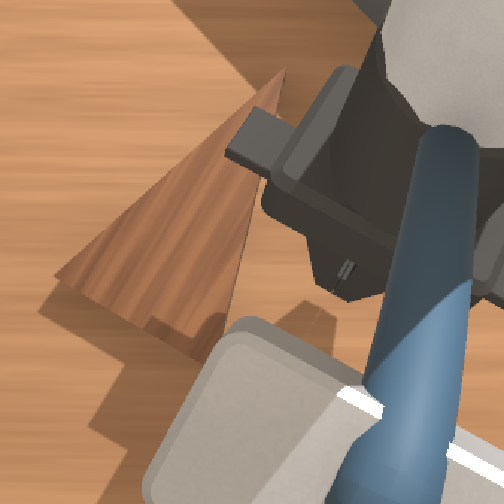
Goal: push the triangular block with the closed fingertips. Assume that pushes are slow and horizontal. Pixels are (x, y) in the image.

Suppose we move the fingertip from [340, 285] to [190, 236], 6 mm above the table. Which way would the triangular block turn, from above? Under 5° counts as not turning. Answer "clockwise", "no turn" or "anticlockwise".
no turn
